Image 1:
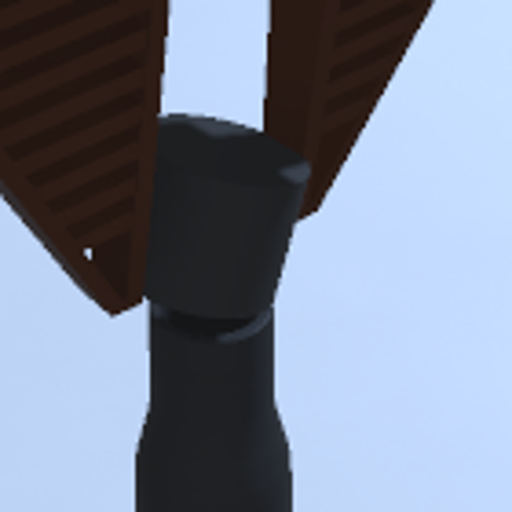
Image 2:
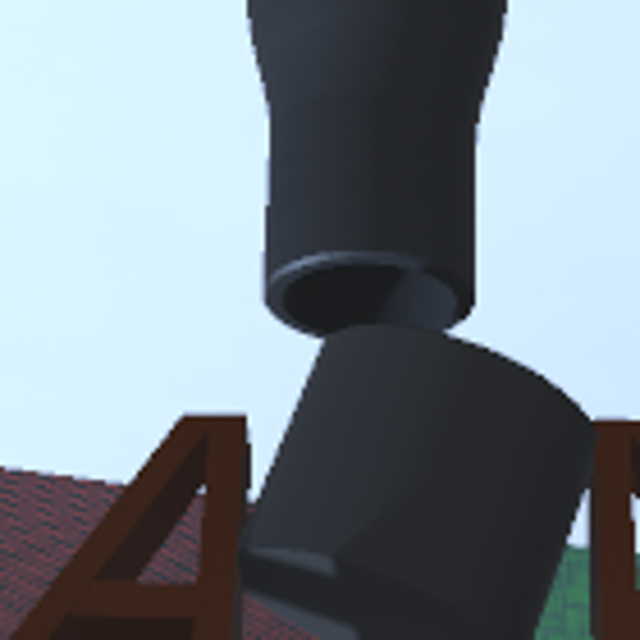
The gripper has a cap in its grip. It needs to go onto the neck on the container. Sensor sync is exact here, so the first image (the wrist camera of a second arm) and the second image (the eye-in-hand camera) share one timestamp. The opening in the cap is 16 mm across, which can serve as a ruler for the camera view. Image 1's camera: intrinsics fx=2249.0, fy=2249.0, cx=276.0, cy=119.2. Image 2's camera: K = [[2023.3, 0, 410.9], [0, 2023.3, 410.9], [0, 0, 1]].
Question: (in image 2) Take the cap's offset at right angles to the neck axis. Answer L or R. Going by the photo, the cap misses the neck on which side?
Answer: R
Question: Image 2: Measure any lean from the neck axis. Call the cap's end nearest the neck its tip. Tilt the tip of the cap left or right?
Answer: Left
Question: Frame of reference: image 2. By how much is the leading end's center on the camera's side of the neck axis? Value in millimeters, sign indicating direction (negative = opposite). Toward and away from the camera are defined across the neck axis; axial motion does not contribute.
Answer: +3.8
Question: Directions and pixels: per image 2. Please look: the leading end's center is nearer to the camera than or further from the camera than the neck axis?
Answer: nearer
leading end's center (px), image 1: (190, 278)
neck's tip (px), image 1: (210, 304)
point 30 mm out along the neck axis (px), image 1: (206, 75)
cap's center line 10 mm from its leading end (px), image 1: (212, 195)
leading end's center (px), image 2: (459, 399)
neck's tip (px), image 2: (368, 303)
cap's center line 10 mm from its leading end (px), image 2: (405, 541)
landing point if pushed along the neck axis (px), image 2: (460, 279)
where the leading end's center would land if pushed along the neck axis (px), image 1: (191, 341)
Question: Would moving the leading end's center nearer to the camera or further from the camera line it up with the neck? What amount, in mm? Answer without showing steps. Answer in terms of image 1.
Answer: 6.7 mm further
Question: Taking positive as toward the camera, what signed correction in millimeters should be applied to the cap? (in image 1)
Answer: -6.7 mm
